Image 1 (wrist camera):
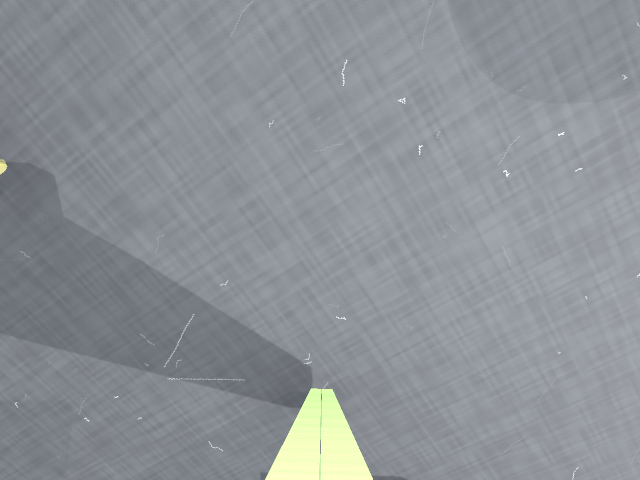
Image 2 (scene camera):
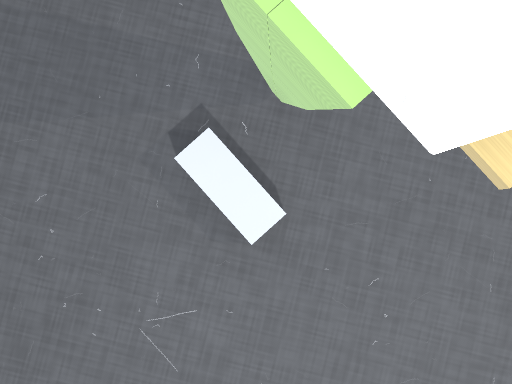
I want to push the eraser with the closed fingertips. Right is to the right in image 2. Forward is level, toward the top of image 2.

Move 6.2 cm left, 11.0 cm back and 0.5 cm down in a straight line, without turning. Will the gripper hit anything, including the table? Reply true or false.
true
